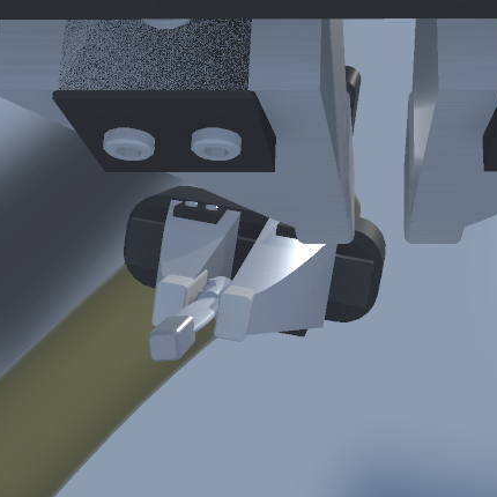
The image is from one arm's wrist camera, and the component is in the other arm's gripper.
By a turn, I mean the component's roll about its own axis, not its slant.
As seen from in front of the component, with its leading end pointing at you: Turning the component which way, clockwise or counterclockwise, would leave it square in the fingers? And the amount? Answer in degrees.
Clockwise, 14°
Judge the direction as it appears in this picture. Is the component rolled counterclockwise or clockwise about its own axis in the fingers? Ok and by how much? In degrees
Counterclockwise, 14°
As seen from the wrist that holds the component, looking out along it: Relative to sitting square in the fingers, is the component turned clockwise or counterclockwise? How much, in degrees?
Clockwise, 14°
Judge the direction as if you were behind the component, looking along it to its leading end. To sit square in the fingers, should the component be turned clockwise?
No
